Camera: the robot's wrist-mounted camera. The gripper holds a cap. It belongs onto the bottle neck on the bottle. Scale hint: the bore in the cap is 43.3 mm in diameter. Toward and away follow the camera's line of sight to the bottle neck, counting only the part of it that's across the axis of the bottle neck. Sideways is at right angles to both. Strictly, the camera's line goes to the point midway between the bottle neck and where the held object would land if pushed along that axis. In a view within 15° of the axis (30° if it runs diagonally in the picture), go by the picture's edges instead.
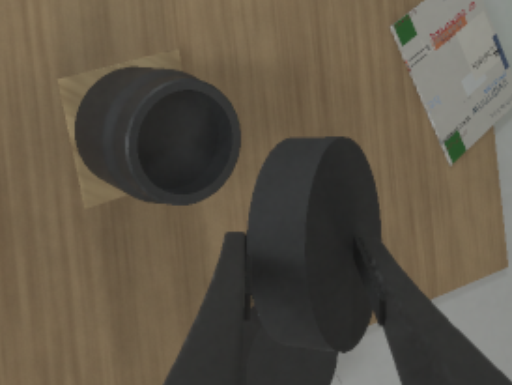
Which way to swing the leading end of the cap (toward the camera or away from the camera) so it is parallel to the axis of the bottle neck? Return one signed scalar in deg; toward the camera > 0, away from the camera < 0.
-29.6

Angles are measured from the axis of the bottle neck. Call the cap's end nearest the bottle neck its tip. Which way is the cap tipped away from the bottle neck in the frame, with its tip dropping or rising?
dropping

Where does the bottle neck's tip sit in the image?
(186, 141)

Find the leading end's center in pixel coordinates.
(293, 237)

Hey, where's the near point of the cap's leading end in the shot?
(249, 207)

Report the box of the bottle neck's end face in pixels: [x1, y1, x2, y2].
[128, 81, 239, 203]

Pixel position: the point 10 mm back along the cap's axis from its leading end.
(331, 239)

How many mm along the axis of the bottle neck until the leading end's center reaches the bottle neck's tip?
72.0 mm

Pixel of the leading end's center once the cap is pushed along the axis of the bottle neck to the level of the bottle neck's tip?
(178, 187)

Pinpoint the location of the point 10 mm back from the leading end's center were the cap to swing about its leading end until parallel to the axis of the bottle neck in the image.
(316, 247)

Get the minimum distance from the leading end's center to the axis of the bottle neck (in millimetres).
15.0 mm
